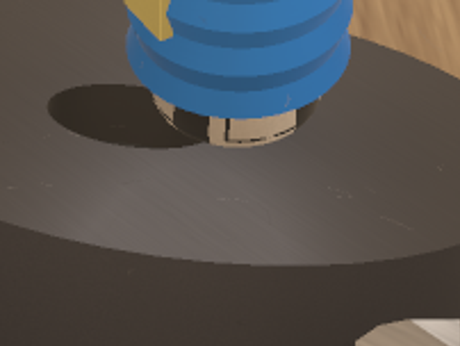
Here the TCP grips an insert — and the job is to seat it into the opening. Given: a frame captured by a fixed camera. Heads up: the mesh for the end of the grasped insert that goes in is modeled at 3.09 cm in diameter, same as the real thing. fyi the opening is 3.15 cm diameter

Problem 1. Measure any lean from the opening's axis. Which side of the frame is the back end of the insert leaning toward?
Left
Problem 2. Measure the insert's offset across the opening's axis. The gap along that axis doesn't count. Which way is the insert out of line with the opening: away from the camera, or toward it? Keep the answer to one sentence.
It is out of line away from the camera.
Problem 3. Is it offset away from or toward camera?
Away
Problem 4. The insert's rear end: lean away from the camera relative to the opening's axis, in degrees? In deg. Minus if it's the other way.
-21
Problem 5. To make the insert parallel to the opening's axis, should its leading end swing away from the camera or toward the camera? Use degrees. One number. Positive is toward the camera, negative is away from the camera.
21
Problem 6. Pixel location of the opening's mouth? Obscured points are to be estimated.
(133, 115)
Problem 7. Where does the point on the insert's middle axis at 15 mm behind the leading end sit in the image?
(238, 28)
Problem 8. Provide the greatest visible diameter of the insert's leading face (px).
162 px
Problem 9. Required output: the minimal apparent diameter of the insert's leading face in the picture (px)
106 px
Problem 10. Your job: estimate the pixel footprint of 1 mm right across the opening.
5.5
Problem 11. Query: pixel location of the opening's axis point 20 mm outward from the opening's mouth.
(147, 10)
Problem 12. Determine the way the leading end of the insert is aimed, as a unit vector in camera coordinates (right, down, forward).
[0.03, 0.64, 0.77]
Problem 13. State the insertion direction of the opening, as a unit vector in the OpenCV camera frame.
[-0.10, 0.86, 0.50]
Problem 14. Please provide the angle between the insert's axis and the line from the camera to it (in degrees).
49°
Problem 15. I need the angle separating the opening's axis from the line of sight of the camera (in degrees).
70°
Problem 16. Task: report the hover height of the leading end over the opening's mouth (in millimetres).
6 mm
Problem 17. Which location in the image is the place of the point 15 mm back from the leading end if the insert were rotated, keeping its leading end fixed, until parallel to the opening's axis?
(247, 13)
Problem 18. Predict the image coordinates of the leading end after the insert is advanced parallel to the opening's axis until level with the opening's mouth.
(232, 121)
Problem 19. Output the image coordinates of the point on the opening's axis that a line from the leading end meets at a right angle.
(137, 86)
